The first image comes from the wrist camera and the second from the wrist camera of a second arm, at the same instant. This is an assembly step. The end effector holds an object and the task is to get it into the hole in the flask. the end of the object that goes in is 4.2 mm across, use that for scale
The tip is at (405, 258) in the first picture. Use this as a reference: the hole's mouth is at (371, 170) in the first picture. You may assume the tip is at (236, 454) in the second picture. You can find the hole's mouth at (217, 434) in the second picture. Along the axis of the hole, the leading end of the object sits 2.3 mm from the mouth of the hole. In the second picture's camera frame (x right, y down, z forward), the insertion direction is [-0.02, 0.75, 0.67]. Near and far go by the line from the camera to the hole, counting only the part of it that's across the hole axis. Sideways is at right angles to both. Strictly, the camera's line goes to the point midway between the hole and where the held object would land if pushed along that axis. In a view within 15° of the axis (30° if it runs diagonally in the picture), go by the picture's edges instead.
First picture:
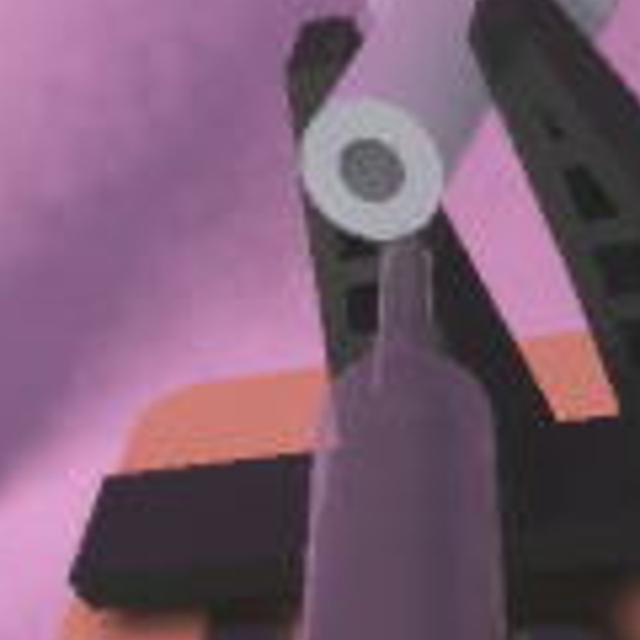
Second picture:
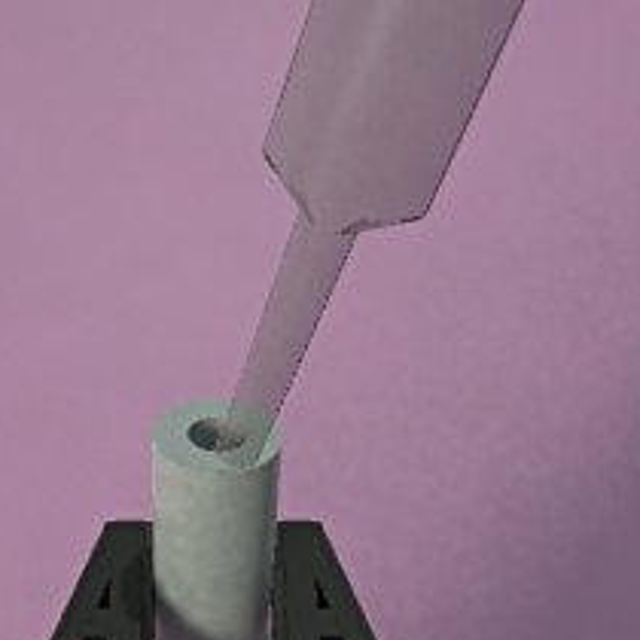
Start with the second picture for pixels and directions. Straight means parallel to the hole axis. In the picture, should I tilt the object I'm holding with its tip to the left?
No
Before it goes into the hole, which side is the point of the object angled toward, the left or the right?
It's angled toward the left.
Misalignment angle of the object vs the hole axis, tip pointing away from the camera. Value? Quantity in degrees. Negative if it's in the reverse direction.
1.6
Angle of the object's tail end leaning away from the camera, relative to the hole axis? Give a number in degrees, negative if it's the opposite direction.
-1.6
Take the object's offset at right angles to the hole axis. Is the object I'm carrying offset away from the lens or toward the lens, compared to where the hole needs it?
It's offset toward the lens.
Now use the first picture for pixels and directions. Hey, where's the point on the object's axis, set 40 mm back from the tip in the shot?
(404, 579)
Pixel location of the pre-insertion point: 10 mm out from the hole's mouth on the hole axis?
(330, 238)
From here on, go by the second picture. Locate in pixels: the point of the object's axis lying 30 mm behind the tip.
(388, 70)
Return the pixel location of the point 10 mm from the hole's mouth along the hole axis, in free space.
(220, 325)
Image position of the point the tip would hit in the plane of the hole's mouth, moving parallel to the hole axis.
(235, 478)
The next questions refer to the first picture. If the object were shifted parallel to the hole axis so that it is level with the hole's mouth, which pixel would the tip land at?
(414, 242)
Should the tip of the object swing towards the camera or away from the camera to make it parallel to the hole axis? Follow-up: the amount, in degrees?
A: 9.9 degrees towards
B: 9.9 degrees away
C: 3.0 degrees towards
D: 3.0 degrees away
A
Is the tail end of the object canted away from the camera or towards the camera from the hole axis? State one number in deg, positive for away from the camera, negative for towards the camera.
-9.9
